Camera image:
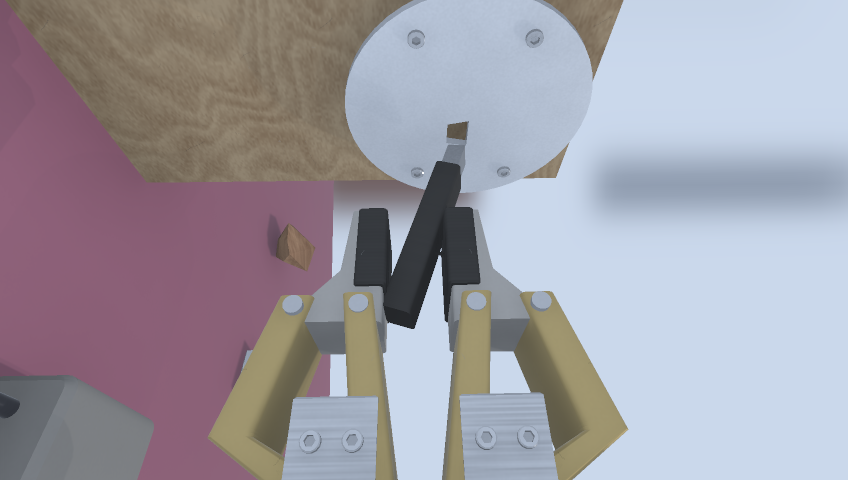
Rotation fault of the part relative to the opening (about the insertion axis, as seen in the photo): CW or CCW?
CCW
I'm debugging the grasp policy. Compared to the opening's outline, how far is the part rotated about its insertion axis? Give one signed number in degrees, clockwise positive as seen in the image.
-5°
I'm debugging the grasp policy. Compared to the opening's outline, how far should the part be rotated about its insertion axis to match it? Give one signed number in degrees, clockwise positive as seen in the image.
5°
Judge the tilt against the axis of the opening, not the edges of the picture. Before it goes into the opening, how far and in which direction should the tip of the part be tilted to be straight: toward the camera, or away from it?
3° away from the camera
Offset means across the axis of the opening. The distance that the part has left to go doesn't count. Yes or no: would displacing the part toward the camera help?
Yes
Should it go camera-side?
Yes.
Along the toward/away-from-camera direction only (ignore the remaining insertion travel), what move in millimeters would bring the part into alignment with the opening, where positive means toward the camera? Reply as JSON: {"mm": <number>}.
{"mm": 2.3}
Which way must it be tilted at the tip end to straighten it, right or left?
left
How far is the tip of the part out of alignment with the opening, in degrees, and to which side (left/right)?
19 degrees, right
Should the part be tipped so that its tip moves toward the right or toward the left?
Its tip should move toward the left.
